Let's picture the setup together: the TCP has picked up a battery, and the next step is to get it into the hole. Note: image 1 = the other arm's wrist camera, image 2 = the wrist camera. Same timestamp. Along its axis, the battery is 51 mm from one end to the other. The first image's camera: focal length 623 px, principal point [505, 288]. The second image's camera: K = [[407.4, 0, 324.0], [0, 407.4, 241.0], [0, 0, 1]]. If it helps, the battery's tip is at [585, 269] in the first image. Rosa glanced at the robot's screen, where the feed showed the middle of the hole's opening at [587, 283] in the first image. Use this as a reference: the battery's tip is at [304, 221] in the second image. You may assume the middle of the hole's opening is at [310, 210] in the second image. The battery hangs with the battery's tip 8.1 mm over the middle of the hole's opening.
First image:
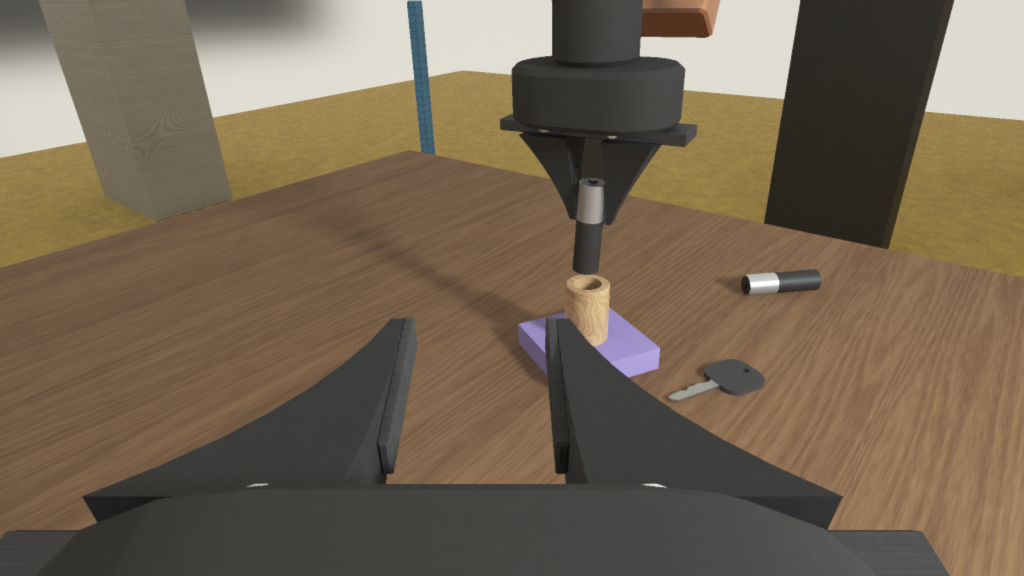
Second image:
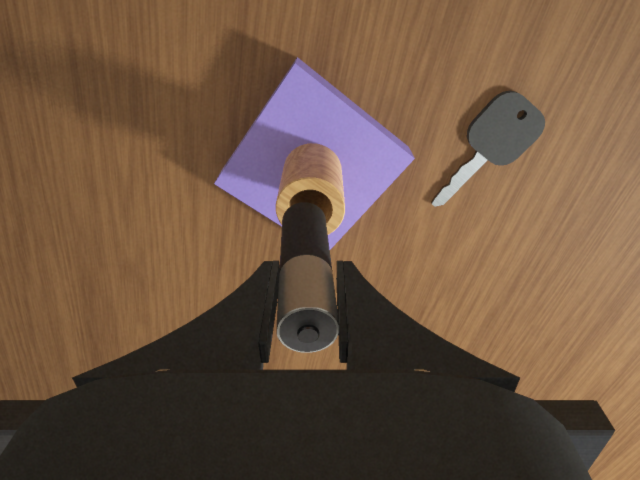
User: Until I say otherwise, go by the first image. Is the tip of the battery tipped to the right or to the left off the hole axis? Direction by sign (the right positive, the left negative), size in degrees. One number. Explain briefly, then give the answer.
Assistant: Tip at [585, 269]
50 mm back along its center line: [593, 182]
If it were straight, that would be at [587, 181]
The difference has a component of 5.5 px to the right
At about 1.97 px/mm, that's 5.5 / 1.97 = 2.8 mm
Its back end leans asin(2.8 / 50) = 3° that way, so its tip points to the left
So: -3

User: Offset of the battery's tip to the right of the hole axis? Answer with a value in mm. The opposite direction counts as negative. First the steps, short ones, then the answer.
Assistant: Tip at [585, 269], hole at [587, 283]
Gap along the axis ≈ 8.1 mm
Pushed straight in, it lands at [585, 282]
Its miss has a component of 2.9 px to the left
Scale that way ≈ 1.82 px/mm
Offset = 2.9 / 1.82 = 1.6 mm
So: -1.6

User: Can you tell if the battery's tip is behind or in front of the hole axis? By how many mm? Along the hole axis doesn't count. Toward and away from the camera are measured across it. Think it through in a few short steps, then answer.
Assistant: The first image: tip at [585, 269], hole at [587, 283]
The second image: tip at [304, 221], hole at [310, 210]
Let g be the gap along the axis, d the offset away from the first image's camera, and s the offset to the right in the first image
s ≈ -1.6 mm
In the first image it looks 7.7 mm out along the axis: 0.89 g + 0.45 d = 7.7
In the second image it looks 3.8 mm out along the axis: 0.48 g - 0.79 d - 0.39 s = 3.8
Solving: g = 8.2 mm, d = 0.9 mm
So: behind, 0.9 mm

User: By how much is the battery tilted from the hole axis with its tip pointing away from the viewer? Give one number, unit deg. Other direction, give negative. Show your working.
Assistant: Tip at [585, 269]
50 mm back along its center line: [593, 182]
If it were straight, that would be at [587, 181]
The difference has a component of 0.7 px toward the viewer
At about 0.59 px/mm, that's 0.7 / 0.59 = 1.2 mm
Its back end leans asin(1.2 / 50) = 1° that way, so its tip points away from the viewer
So: 1
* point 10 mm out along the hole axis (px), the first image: [588, 267]
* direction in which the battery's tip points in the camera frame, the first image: [-0.02, 0.88, 0.48]
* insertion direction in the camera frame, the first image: [0.03, 0.89, 0.45]
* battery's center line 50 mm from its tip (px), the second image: [308, 331]
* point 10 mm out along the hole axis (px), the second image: [309, 224]
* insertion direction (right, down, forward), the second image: [0.00, -0.54, 0.84]
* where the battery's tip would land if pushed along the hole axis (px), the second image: [305, 209]

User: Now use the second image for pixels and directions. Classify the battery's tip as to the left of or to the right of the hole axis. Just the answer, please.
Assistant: left

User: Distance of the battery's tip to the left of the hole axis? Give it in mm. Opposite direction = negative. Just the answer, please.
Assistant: 1.8

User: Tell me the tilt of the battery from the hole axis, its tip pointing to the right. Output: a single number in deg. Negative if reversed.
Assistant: -3

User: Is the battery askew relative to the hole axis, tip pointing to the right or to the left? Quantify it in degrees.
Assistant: left, 3°
